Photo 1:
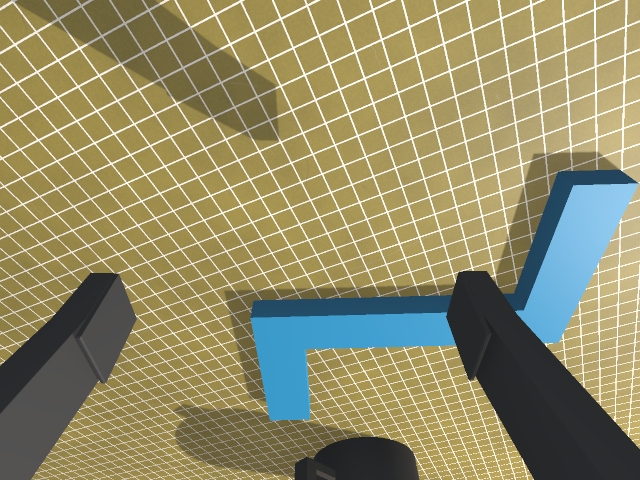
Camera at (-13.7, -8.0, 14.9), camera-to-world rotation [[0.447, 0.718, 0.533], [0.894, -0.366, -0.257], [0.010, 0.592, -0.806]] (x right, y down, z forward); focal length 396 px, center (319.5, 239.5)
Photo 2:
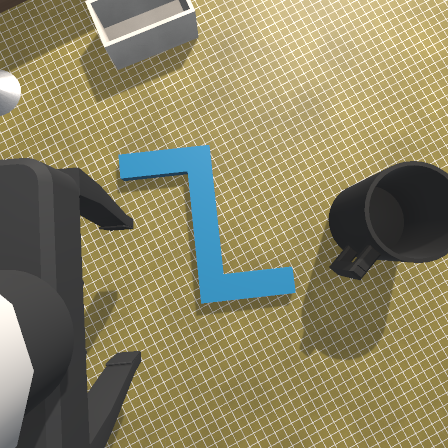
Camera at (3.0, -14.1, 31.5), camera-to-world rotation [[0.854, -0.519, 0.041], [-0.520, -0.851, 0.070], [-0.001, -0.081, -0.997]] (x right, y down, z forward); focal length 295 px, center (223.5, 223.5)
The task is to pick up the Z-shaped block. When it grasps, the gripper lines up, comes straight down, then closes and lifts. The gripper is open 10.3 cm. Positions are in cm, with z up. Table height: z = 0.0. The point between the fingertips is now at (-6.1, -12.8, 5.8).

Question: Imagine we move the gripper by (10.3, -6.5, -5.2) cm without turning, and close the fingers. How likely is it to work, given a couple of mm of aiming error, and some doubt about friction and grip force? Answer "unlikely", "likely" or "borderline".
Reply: likely
